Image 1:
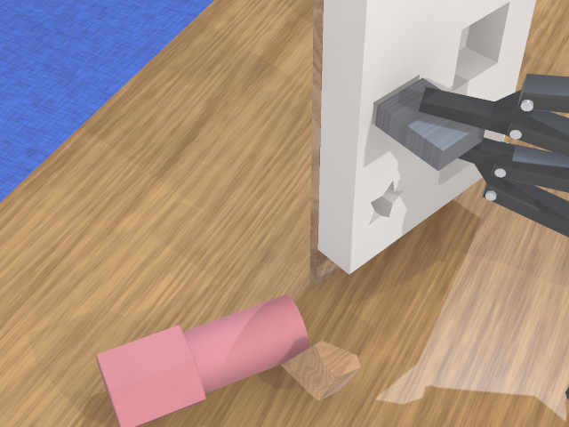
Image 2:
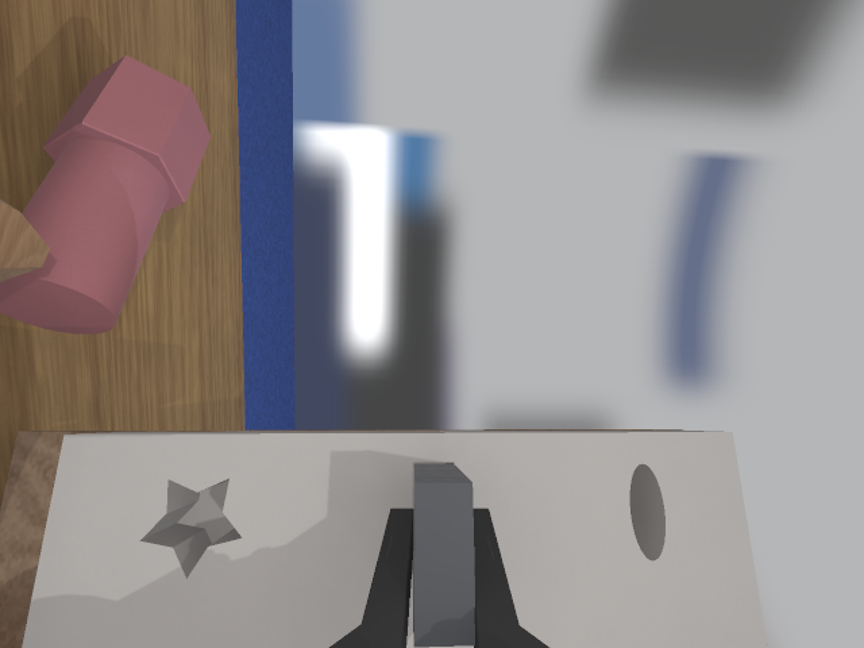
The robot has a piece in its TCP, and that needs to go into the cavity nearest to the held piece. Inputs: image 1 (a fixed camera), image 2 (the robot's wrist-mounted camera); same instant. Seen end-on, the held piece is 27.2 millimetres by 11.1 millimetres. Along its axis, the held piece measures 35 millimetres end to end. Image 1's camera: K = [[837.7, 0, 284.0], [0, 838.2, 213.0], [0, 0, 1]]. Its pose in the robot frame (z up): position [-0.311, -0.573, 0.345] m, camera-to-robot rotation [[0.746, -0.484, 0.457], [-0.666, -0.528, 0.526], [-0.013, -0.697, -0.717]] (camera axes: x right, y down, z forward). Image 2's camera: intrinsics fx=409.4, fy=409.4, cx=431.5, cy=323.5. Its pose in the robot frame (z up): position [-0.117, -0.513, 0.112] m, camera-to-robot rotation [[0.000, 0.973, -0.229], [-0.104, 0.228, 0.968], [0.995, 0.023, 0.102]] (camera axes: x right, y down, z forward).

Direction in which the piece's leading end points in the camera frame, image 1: [-0.66, -0.57, 0.49]
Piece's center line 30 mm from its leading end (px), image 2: (442, 552)
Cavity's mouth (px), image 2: (433, 516)
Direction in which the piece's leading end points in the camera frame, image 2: [-0.05, 0.23, 0.97]
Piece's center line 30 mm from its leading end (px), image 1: (453, 138)
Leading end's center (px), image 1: (398, 101)
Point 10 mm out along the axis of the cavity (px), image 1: (413, 110)
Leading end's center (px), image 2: (434, 517)
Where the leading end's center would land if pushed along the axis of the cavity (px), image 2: (433, 516)
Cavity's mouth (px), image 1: (395, 99)
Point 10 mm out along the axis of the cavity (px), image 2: (437, 525)
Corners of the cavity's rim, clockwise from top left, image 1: (373, 102), (419, 74), (416, 96), (371, 124)
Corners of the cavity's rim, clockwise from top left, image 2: (412, 462), (454, 462), (455, 572), (411, 574)
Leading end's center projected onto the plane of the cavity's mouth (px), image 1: (395, 99)

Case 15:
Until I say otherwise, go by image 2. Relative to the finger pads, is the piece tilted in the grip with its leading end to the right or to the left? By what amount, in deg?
Left, 4 degrees

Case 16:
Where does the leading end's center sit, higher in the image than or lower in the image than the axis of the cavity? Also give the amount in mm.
0 mm

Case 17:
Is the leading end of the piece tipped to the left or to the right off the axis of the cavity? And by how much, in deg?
Right, 3 degrees

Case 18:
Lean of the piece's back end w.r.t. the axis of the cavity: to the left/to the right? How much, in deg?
Left, 3 degrees

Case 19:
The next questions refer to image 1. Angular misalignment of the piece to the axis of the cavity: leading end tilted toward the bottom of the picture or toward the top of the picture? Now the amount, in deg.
Up, 2 degrees

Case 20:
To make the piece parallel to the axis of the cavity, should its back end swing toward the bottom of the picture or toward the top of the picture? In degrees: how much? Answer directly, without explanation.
Up, 2 degrees
